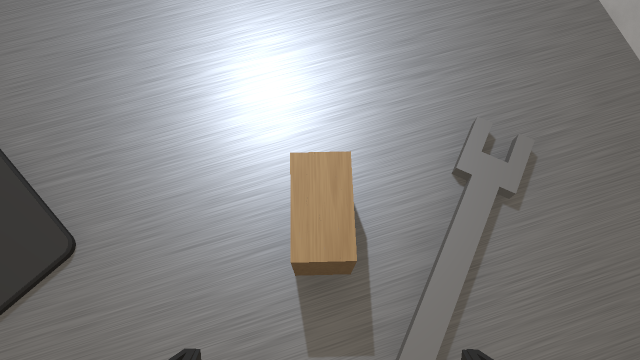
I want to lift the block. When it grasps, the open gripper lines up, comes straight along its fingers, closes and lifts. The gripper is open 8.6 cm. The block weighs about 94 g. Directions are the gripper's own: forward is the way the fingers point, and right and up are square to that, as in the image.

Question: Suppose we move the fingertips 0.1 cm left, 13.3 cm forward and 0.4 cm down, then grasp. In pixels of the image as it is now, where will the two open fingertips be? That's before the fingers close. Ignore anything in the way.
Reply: [255, 224] and [391, 225]

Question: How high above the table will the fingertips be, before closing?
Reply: 4.8 cm

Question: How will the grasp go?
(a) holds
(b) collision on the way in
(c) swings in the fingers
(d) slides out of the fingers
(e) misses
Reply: a

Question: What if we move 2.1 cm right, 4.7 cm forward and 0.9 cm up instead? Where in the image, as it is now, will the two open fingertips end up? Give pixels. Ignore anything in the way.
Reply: [277, 265] and [476, 266]
